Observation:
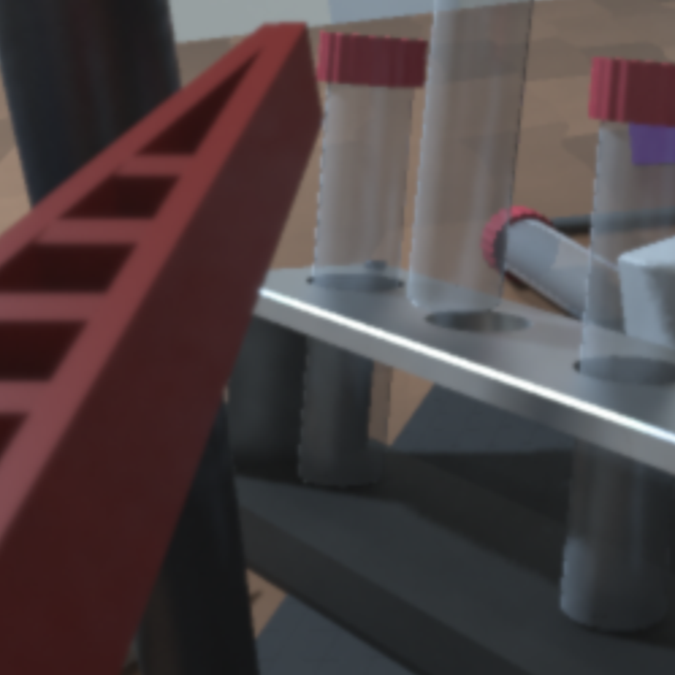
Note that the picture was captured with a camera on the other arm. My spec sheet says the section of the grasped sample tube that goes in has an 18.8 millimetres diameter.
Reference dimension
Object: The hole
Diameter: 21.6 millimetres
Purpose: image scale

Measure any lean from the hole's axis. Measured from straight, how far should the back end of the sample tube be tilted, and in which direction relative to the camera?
8°, away from the camera

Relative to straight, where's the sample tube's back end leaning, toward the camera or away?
It's leaning toward the camera.

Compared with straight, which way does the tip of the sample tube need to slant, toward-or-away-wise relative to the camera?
Toward the camera

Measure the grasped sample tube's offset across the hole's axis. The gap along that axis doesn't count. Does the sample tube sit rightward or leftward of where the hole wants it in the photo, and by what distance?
Leftward, 5 mm

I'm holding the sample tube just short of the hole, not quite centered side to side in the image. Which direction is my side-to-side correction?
Rightward.
